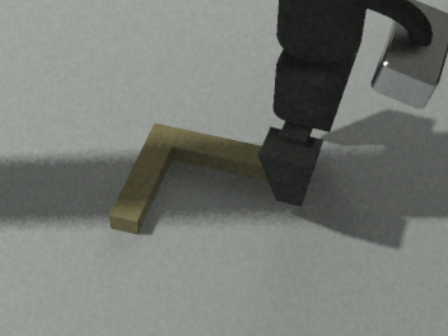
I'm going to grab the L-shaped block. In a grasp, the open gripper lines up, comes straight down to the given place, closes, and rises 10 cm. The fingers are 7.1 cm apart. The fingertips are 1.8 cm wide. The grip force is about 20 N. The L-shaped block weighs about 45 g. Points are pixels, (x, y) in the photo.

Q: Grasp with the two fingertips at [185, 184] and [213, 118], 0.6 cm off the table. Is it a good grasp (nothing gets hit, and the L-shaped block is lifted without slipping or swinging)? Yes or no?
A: Yes
